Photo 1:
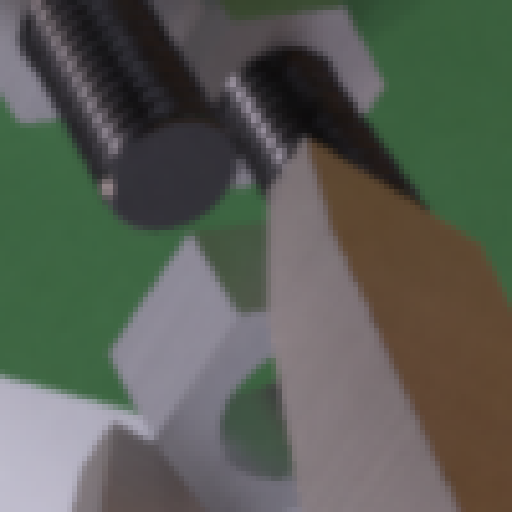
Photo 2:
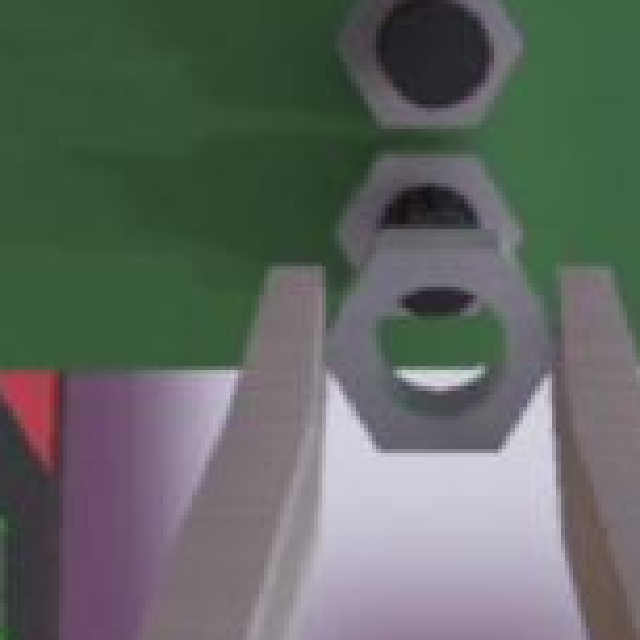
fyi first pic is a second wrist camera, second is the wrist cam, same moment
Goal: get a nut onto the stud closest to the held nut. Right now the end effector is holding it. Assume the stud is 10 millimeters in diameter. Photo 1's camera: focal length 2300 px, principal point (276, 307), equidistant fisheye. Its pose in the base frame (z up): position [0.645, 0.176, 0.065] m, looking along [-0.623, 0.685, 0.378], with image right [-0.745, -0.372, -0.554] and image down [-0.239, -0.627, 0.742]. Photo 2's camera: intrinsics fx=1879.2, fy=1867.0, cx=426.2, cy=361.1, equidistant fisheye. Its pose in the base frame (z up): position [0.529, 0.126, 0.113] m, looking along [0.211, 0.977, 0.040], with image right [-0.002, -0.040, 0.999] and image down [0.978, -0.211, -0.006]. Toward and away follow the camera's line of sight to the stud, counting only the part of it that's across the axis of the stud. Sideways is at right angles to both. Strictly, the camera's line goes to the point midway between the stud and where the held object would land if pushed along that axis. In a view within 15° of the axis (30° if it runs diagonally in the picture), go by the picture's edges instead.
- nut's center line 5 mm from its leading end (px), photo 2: (439, 341)
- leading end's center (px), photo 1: (251, 326)

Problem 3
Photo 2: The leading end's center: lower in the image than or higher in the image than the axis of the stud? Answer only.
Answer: lower

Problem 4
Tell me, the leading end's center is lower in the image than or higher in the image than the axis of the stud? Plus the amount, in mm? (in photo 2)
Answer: 2.0 mm lower

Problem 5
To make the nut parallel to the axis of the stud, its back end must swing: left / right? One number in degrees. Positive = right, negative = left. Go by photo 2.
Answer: 2.3

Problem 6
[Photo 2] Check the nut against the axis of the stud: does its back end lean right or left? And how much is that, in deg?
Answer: 2.3° left
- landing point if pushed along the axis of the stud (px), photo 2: (429, 288)
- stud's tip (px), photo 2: (437, 265)
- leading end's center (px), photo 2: (439, 325)
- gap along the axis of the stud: 17.4 mm
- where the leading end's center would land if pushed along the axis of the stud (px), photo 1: (156, 161)
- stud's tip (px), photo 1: (174, 177)

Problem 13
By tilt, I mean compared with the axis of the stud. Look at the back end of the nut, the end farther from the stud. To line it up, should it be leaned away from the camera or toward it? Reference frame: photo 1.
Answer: Away

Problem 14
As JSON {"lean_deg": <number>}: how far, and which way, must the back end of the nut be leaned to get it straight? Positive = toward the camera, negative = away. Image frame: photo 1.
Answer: {"lean_deg": -3.5}
